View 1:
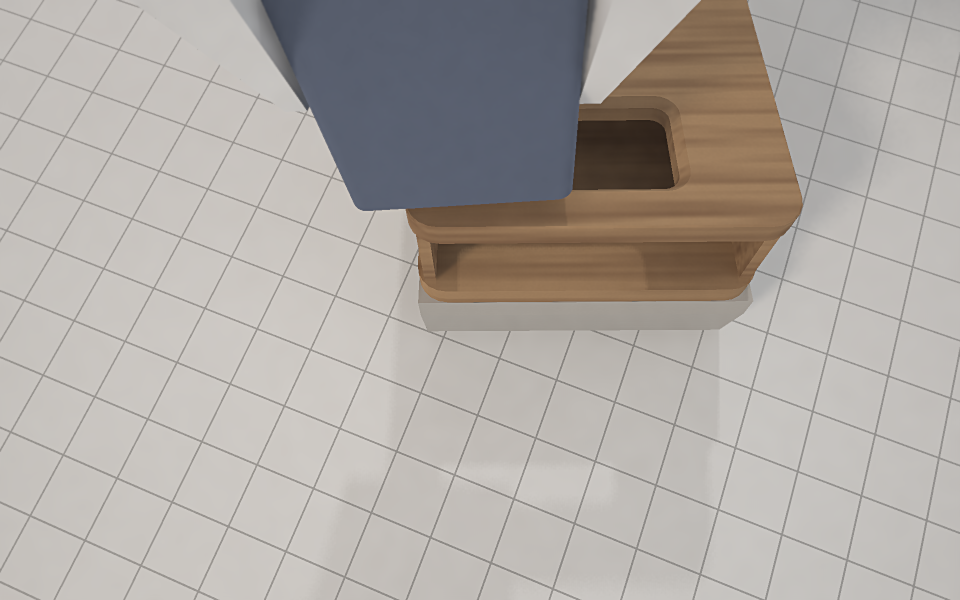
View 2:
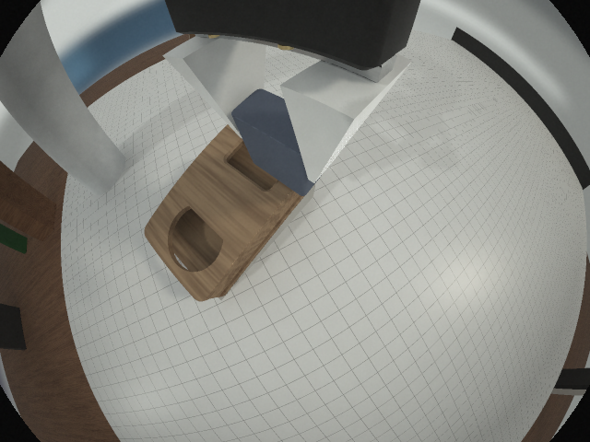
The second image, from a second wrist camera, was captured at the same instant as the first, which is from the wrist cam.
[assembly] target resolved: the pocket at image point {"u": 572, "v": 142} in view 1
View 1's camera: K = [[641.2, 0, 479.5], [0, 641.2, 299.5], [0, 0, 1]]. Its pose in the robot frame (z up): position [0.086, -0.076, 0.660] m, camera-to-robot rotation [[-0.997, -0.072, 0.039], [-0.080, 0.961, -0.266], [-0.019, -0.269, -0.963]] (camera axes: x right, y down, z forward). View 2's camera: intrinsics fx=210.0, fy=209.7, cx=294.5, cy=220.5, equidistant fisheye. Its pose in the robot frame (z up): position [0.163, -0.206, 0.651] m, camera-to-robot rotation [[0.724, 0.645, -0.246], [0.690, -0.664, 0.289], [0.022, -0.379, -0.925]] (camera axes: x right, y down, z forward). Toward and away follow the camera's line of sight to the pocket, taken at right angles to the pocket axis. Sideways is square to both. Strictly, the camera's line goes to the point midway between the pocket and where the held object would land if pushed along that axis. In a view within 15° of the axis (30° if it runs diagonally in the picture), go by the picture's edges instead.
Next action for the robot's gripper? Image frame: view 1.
Tilt the held piece's back end 3° right and 2° away from the camera, pivoting on its leading end. Shift the held piece 24.9 mm right and 11.0 mm away from the camera. Then guide it straight in.
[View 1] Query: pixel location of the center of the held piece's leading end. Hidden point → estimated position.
(461, 162)
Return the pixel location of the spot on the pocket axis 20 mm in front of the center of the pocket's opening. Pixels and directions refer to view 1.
(582, 76)
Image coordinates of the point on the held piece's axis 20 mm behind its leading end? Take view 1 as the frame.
(450, 97)
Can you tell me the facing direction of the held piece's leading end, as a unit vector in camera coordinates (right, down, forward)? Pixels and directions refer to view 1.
[0.08, 0.43, 0.90]
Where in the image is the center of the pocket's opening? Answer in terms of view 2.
(254, 161)
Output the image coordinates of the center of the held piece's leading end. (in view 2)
(286, 166)
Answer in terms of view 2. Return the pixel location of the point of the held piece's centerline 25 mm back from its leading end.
(283, 148)
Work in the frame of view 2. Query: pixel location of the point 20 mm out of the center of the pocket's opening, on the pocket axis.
(246, 148)
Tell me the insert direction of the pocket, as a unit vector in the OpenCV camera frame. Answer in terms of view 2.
[0.11, 0.23, 0.97]
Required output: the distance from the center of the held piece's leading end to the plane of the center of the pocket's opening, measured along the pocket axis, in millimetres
4.6
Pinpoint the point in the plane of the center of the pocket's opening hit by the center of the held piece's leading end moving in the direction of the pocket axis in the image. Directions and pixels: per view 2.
(287, 169)
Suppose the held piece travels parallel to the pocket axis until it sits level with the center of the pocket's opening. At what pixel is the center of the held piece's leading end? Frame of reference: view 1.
(462, 175)
